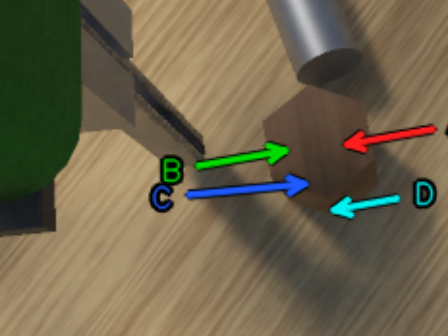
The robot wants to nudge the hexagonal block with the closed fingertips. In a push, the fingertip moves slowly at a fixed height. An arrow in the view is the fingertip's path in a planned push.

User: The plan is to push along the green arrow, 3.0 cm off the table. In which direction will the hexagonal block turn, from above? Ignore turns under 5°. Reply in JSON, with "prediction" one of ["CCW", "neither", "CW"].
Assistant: {"prediction": "neither"}
